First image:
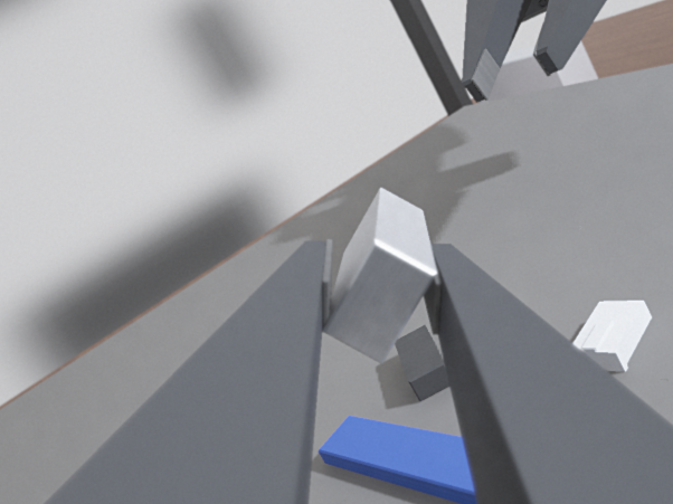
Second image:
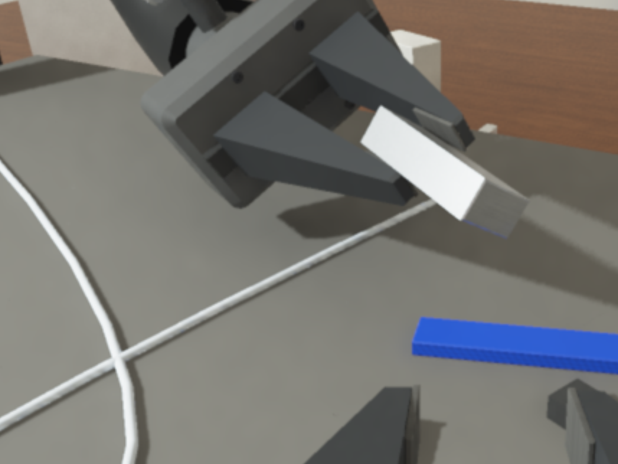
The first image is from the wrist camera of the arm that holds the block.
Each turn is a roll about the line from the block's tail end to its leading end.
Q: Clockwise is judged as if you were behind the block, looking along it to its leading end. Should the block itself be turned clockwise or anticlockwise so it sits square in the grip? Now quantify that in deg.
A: Anticlockwise, 27°
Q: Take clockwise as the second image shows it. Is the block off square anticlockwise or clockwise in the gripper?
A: Anticlockwise
